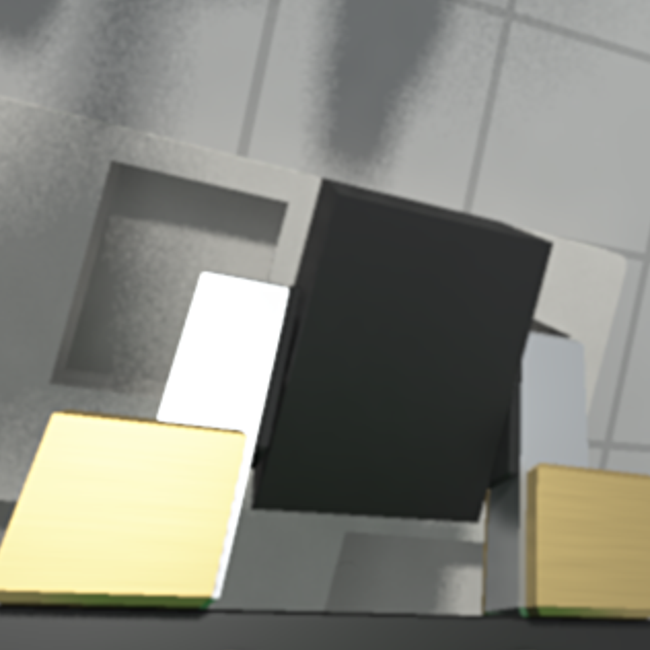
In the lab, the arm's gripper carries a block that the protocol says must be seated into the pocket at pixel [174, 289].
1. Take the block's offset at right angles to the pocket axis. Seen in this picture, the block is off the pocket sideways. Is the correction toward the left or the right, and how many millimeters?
Toward the left, 41.1 mm

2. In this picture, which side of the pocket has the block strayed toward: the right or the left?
It has strayed toward the right.

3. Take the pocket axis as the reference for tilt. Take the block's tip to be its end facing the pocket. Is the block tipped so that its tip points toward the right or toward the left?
Its tip points toward the left.

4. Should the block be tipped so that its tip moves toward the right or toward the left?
Its tip should move toward the right.
